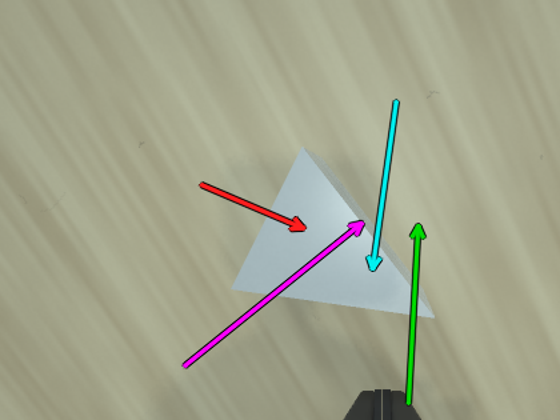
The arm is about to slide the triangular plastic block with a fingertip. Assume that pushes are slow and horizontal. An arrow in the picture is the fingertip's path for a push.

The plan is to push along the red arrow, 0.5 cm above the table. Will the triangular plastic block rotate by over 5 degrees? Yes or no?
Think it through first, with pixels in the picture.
The push goes from (201, 184) to (303, 228).
In the picture, it goes mostly right.
The center of mass is at (331, 246). Projected to the push's height, it's at (335, 241).
The push's line passes through the center of mass.
Pushing right, through the center of mass, slides it with almost no turn.
Answer: No
